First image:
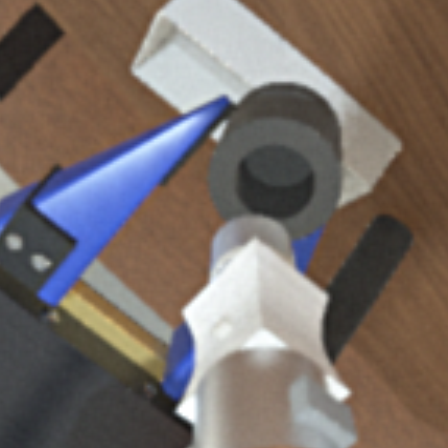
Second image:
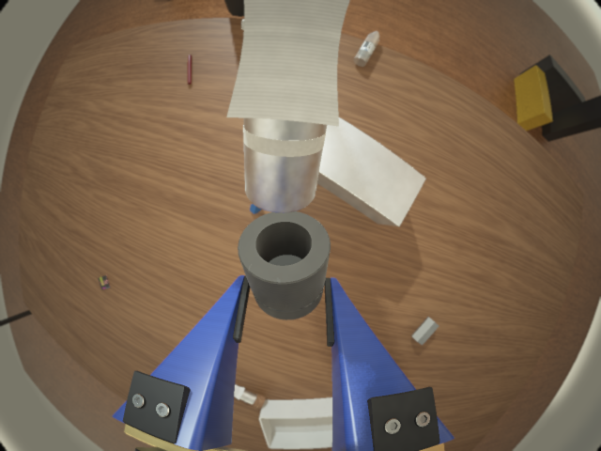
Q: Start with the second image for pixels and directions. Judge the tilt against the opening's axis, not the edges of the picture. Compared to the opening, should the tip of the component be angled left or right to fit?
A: Right.

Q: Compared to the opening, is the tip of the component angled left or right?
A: Left.

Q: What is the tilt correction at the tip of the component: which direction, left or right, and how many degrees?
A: Right, 6.6°

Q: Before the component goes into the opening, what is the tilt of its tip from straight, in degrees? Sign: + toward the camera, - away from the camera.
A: +3.6°

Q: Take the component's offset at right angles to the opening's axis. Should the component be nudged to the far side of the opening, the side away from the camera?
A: Yes

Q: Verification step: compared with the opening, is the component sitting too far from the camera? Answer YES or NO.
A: NO

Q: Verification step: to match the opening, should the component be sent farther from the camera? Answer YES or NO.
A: YES
